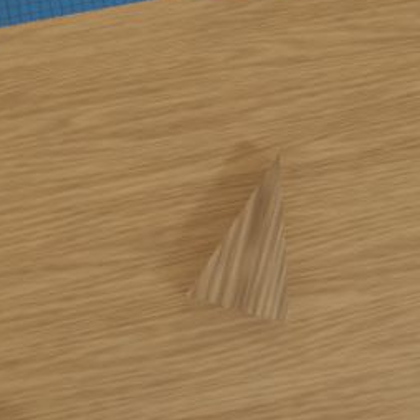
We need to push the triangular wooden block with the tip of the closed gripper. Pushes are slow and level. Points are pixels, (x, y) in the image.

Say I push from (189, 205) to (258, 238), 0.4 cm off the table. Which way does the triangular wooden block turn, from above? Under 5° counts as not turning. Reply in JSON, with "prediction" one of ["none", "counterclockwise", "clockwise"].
{"prediction": "clockwise"}

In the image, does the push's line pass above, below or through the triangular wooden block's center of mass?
Above it

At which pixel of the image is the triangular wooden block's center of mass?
(250, 257)

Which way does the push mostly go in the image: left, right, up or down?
right
